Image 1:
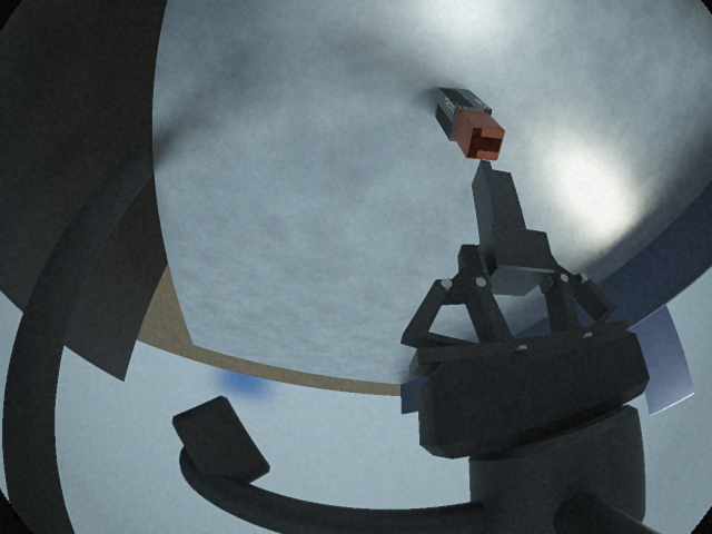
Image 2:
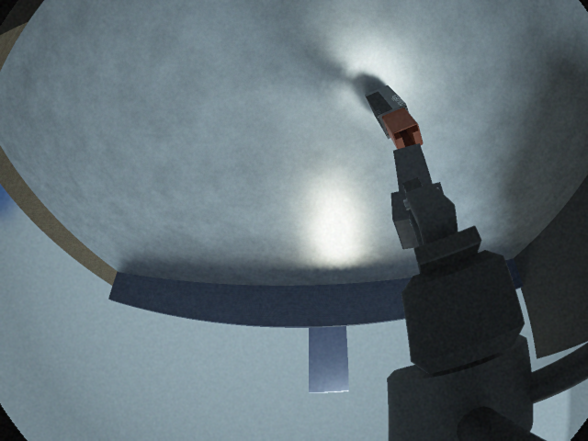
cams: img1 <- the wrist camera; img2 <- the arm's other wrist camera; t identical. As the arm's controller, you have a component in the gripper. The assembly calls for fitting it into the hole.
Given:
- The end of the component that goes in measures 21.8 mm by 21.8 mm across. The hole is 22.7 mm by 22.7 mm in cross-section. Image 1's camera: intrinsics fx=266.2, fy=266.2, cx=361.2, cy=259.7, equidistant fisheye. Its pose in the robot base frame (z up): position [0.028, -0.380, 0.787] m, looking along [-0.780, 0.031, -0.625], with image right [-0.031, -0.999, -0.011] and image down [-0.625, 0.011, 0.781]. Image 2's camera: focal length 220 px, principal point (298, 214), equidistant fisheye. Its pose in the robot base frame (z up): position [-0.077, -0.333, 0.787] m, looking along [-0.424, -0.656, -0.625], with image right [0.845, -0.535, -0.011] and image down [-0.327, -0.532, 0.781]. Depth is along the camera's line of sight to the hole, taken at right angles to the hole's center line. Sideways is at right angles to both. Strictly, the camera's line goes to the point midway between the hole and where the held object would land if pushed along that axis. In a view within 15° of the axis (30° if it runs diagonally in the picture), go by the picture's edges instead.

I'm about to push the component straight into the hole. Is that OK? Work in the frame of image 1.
No. Swing the component's tail end 12.5° right and 2.9° toward the camera, pivoting on its leading end. Move the component 8.2 mm right and 4.0 mm toward the camera. Then push it straight in.
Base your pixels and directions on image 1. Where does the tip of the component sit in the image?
(492, 175)
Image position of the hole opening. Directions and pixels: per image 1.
(485, 144)
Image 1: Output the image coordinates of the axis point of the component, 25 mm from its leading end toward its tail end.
(499, 206)
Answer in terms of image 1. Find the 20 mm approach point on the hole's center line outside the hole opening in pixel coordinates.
(496, 159)
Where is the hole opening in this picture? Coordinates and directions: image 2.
(408, 139)
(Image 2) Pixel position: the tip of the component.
(409, 158)
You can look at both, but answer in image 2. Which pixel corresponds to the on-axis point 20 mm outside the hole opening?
(417, 152)
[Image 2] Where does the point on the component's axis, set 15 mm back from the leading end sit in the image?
(412, 169)
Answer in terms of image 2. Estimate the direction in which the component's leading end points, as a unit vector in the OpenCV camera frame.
[0.23, -0.76, 0.61]
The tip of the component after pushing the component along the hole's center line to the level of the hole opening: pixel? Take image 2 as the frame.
(399, 139)
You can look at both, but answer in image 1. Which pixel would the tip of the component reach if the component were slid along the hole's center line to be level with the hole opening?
(478, 154)
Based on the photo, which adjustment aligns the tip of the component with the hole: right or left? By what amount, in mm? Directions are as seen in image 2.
right, 7.7 mm
